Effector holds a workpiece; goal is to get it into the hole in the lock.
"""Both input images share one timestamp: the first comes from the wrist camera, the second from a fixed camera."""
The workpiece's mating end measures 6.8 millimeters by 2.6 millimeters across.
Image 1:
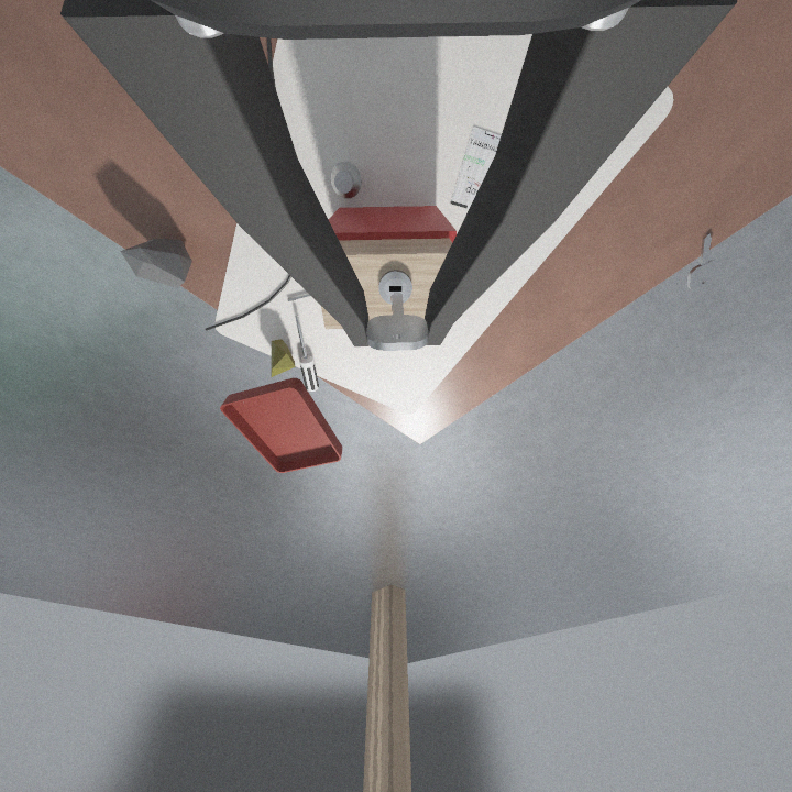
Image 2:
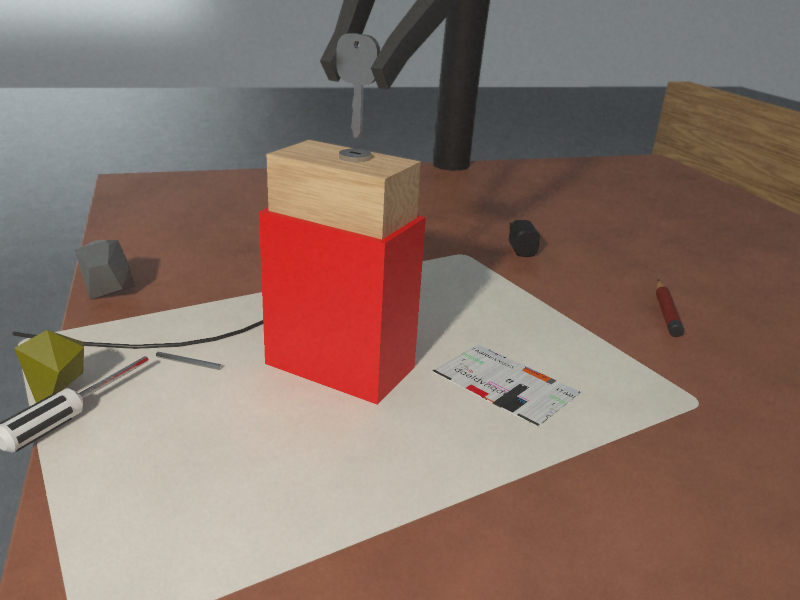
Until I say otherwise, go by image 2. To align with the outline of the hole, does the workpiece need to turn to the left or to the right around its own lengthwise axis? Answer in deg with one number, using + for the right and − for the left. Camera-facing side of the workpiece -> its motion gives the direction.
0.0
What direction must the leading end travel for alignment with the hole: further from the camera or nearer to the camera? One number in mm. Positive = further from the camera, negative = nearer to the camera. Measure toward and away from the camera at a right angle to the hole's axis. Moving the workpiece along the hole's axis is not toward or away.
-0.2
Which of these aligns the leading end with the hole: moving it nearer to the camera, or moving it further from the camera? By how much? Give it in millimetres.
Nearer, 0.2 mm
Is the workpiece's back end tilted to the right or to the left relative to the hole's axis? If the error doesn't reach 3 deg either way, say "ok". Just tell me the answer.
ok
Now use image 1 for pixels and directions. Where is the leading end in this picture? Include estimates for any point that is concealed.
x=396, y=294
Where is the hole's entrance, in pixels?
x=395, y=288
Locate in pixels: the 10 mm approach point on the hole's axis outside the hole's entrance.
x=395, y=295
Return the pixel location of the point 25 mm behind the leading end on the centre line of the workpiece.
x=396, y=313
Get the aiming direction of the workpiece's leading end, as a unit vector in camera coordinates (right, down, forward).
[-0.01, -0.64, 0.77]
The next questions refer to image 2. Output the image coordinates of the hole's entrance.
x=355, y=152
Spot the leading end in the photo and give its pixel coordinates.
x=356, y=137
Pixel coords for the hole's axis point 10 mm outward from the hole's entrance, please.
x=355, y=136
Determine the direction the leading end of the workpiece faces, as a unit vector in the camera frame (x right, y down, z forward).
[-0.05, 0.89, 0.45]
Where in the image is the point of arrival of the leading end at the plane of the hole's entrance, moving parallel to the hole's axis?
x=355, y=152
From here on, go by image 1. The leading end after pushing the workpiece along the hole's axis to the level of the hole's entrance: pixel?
x=395, y=288
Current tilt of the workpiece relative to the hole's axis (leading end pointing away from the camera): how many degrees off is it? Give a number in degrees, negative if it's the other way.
0.0
